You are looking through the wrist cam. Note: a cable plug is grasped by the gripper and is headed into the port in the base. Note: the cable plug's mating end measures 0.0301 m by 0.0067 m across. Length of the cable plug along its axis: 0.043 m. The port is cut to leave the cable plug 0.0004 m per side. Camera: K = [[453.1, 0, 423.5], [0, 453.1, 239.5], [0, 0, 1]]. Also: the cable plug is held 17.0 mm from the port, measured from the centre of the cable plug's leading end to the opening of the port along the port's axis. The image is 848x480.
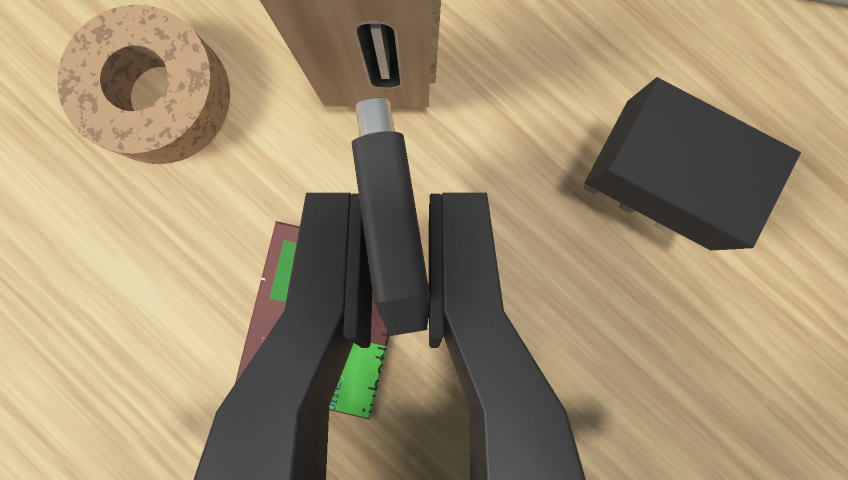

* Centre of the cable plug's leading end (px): x=379, y=130
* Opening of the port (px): x=381, y=60
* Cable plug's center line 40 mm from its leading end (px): x=407, y=314
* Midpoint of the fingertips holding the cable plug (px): x=399, y=213
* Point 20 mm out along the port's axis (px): x=380, y=147
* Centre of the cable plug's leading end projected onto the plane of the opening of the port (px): x=379, y=54
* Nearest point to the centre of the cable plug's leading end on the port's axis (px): x=380, y=134

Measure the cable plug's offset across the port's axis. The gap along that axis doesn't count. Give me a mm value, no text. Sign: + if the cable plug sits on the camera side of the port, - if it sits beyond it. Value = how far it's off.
2.8

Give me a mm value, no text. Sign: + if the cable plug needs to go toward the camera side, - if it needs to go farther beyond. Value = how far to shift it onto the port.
-2.8

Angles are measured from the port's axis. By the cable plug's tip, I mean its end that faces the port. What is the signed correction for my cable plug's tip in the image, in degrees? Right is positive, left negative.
9°

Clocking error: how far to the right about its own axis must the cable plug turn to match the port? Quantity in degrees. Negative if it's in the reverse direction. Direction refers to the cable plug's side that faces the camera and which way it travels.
0

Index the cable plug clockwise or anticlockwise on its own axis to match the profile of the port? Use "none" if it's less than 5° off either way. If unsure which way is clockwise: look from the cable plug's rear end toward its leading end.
none

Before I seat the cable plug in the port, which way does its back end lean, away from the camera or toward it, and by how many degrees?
Toward the camera, by 7 degrees.

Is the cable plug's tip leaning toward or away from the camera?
It's leaning away from the camera.
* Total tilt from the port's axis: 11°
